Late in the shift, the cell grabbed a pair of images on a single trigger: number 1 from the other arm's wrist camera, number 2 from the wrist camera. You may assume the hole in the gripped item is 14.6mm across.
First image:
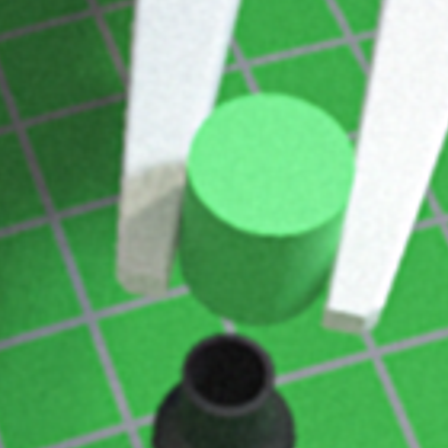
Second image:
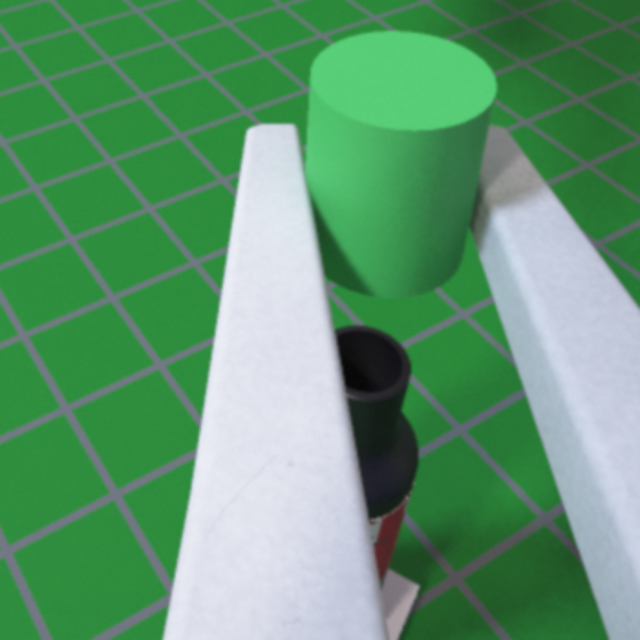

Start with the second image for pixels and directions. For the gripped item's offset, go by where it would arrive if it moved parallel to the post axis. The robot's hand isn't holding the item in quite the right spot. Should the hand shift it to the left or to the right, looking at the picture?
It should shift it to the right.
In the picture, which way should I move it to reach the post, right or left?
right
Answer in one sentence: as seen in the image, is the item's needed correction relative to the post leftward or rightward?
Its needed correction is rightward.
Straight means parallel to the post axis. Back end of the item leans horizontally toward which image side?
Left
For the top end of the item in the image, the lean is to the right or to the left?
left
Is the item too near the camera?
Yes
